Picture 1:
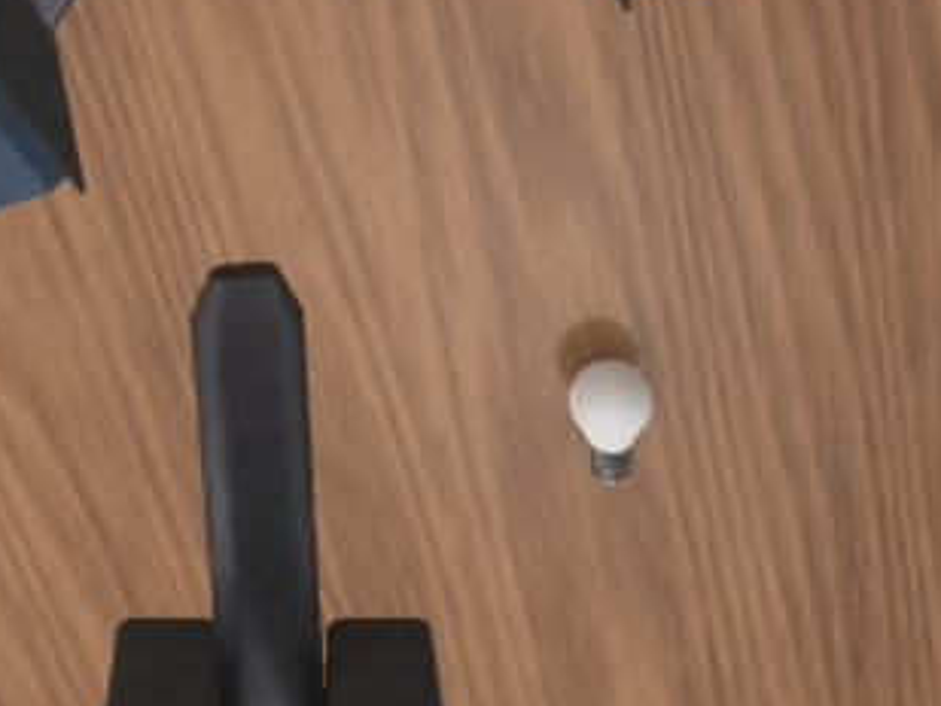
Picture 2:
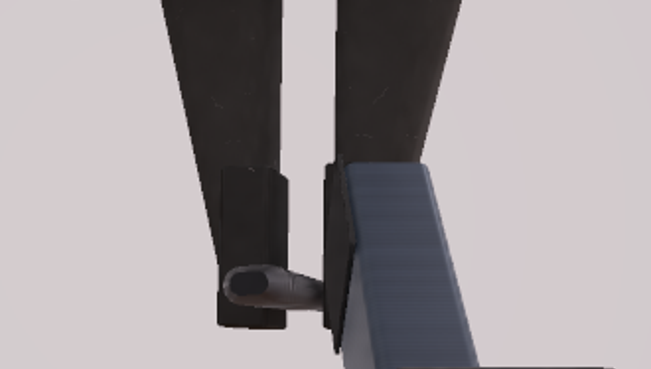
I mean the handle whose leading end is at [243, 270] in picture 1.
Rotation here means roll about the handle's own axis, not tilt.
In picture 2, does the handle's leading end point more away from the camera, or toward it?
toward

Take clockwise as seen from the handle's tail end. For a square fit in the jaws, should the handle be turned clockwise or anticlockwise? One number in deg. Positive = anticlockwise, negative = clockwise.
+4

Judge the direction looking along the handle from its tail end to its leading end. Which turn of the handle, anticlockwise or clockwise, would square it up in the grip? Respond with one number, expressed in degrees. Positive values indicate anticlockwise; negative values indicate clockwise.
+4
